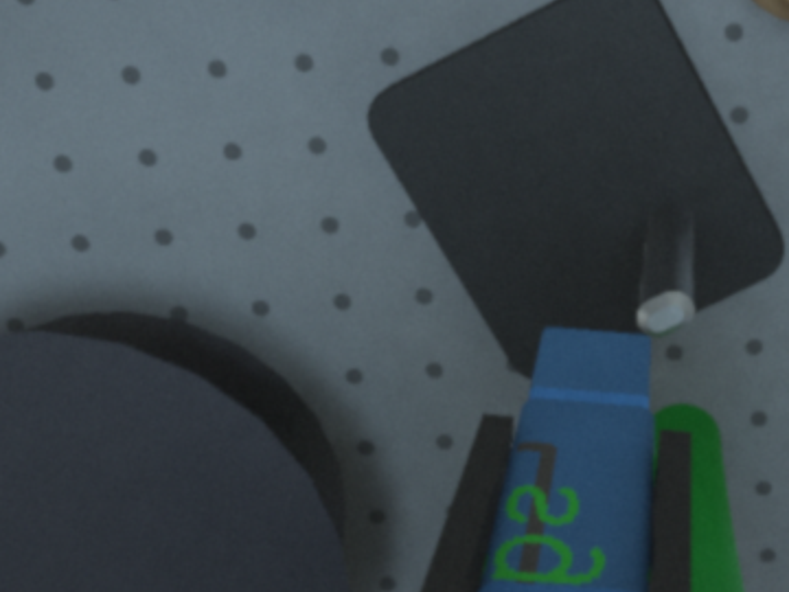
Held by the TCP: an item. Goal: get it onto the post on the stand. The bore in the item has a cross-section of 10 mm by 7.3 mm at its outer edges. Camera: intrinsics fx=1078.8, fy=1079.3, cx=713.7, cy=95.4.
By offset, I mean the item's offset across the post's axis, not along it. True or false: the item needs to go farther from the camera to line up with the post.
True

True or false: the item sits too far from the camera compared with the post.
False

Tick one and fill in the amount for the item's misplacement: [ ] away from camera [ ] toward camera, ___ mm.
Toward camera, 3.6 mm

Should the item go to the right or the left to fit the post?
It should go to the right.

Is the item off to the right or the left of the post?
It's off to the left.

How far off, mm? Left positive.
9.4 mm

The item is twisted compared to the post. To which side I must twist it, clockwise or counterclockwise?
Counterclockwise

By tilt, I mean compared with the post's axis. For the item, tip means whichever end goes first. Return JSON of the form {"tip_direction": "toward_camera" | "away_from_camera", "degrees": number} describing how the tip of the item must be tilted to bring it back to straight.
{"tip_direction": "away_from_camera", "degrees": 3}

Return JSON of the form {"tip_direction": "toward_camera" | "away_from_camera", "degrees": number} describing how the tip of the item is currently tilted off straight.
{"tip_direction": "toward_camera", "degrees": 3}

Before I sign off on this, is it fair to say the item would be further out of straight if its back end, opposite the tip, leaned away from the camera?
Yes
